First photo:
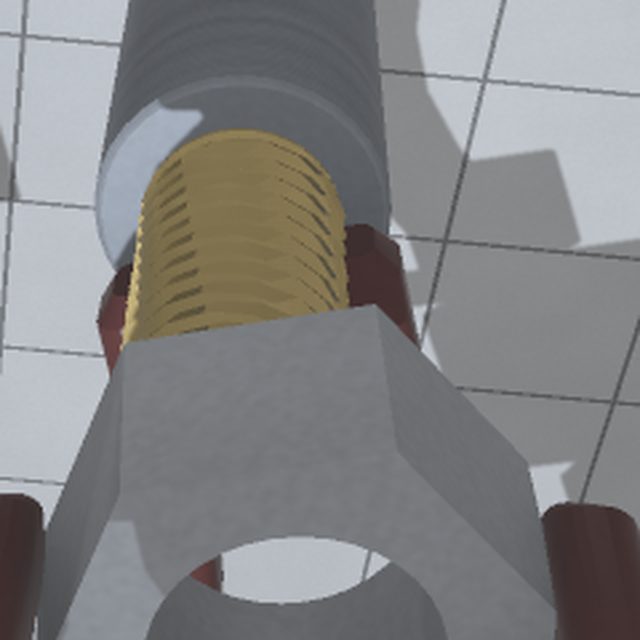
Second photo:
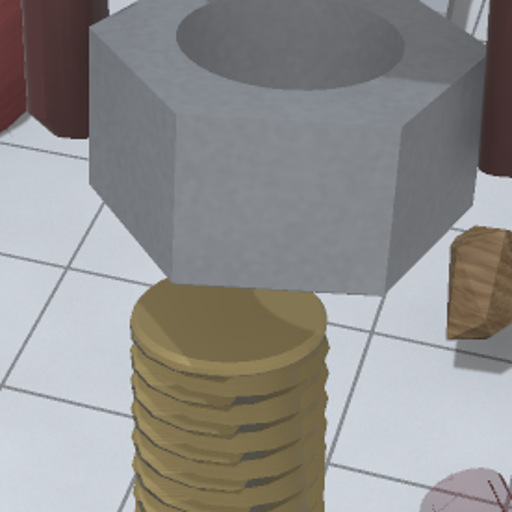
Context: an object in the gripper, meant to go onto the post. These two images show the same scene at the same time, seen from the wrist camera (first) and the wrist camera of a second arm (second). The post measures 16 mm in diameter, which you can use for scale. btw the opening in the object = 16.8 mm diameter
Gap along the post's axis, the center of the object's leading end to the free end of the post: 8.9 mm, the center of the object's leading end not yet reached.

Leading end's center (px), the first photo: (284, 494)
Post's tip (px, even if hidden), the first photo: (231, 445)
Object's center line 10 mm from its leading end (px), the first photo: (292, 612)
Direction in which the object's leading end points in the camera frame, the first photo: [-0.02, -0.39, 0.92]
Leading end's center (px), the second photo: (280, 198)
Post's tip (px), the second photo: (229, 310)
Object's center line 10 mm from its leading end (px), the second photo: (287, 82)
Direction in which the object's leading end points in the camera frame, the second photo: [-0.04, 0.89, 0.45]
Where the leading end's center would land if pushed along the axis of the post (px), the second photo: (278, 297)
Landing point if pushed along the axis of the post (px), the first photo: (284, 409)

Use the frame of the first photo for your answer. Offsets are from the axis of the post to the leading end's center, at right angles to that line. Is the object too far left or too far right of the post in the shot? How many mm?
Right, 3.4 mm

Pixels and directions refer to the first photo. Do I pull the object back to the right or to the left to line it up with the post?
left

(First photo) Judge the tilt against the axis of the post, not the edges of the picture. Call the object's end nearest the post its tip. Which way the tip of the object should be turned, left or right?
It should be turned to the right.

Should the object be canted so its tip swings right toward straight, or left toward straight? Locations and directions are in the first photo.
Right

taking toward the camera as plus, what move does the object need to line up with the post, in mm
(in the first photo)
-2.8 mm

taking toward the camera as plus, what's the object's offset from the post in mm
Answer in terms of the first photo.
+2.8 mm

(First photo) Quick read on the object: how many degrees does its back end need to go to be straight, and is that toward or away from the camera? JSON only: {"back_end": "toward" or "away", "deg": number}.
{"back_end": "toward", "deg": 3.2}
